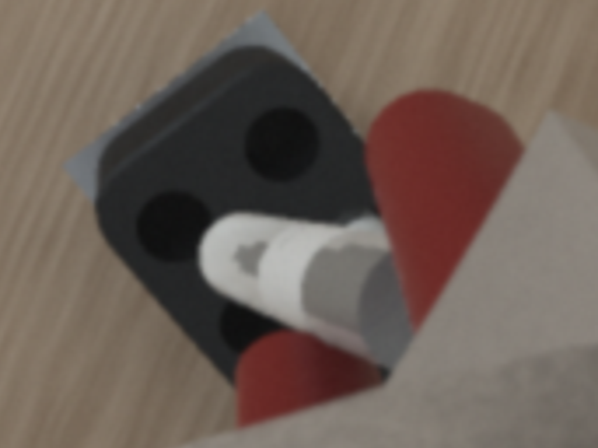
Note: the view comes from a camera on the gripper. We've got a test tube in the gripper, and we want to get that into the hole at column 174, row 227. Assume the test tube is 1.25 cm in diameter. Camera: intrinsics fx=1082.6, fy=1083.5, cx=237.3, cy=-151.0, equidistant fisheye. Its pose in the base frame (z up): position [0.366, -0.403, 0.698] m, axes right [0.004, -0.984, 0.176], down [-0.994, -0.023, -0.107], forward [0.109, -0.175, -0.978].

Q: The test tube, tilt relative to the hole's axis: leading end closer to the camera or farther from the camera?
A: Farther
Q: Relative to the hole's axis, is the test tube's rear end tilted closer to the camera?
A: Yes
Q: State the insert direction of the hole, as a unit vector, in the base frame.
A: [0.04, -0.06, -1.00]
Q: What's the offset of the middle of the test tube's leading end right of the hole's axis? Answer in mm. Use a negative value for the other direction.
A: 9.4
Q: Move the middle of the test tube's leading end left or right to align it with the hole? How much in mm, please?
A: Left, 9.4 mm
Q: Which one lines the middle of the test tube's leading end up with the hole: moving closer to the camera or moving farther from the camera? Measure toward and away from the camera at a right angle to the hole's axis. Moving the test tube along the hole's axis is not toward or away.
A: Farther
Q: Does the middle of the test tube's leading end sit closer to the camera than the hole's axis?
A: Yes
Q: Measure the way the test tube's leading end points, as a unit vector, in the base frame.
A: [-0.18, 0.07, -0.98]
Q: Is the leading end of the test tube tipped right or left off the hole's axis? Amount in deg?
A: Left, 11°
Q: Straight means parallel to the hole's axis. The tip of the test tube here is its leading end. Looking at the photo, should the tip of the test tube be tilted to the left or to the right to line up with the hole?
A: To the right.
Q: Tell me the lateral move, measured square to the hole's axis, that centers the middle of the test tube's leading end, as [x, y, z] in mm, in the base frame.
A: [-14.1, 5.5, -0.9]
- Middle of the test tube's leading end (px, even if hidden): (240, 255)
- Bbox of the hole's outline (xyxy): [135, 190, 213, 263]
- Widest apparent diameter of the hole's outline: 77 px
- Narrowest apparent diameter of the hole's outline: 72 px
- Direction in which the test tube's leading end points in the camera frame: [-0.24, 0.28, 0.93]
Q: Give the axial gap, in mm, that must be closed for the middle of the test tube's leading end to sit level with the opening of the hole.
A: Hard to tell from this far: probably 49 to 72 mm. A closer look would settle it.
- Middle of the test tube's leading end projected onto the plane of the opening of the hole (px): (201, 160)
